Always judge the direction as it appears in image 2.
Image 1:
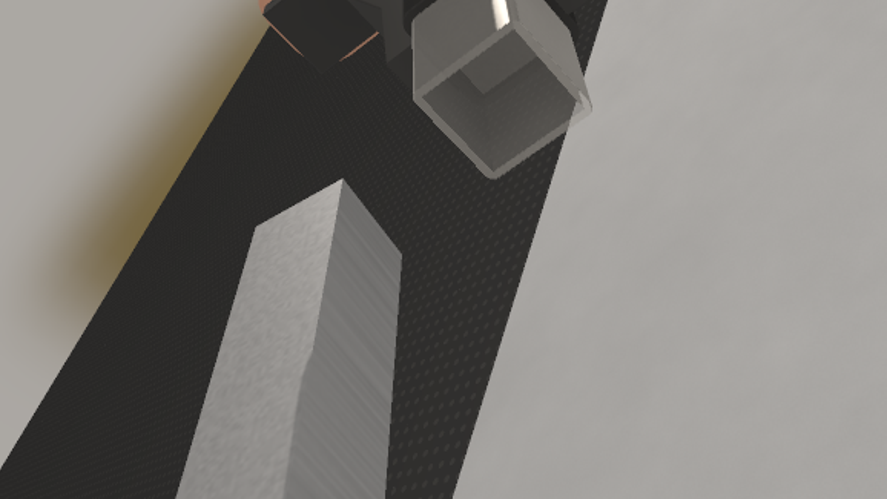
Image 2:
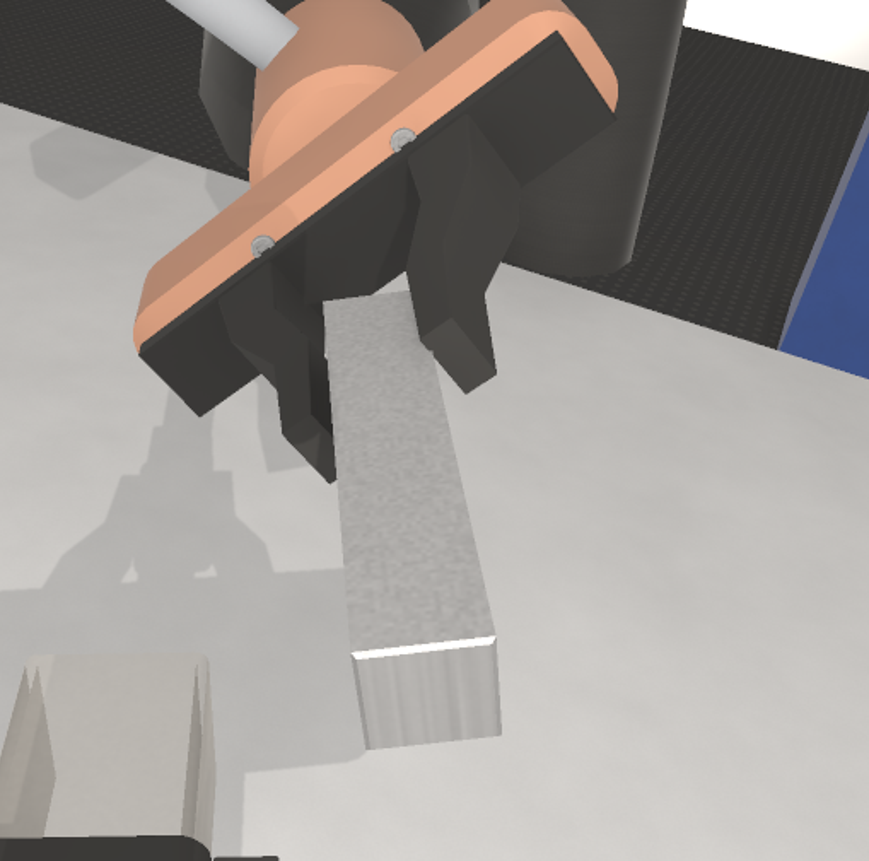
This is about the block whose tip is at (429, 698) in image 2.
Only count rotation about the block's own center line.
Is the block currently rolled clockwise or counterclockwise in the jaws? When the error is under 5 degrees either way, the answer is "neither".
Clockwise
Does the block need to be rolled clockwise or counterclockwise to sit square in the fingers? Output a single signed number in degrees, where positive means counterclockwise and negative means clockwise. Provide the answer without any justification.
31
